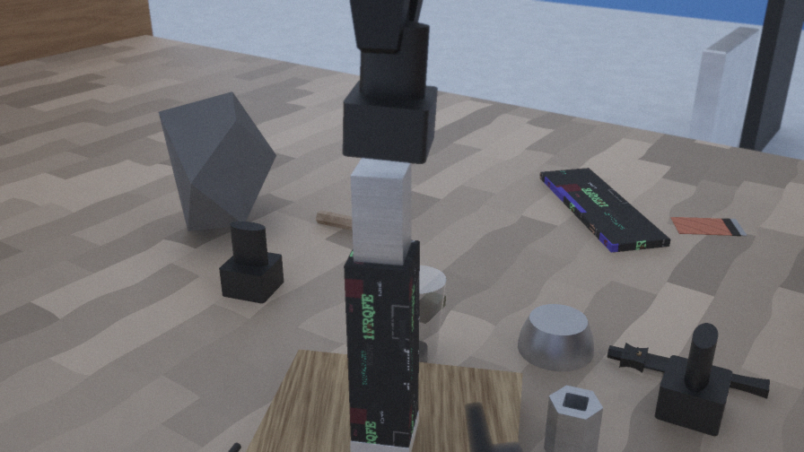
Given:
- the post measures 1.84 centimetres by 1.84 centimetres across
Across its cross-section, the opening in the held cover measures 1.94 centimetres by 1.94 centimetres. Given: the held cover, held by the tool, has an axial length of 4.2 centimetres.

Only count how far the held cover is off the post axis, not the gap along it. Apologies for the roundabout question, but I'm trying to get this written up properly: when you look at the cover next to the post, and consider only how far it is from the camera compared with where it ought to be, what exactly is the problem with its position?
It's too close to the camera
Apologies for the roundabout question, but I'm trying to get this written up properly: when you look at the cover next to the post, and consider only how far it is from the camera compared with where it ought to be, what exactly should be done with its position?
Move it farther from the camera
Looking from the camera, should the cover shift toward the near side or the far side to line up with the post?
Far side
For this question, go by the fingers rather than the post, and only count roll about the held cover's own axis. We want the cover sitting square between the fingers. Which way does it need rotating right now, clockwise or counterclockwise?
It needs rotating clockwise, by 3°.
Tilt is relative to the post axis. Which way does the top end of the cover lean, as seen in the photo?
Right
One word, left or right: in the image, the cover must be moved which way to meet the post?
left
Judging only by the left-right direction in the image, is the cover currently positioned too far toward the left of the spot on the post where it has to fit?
No
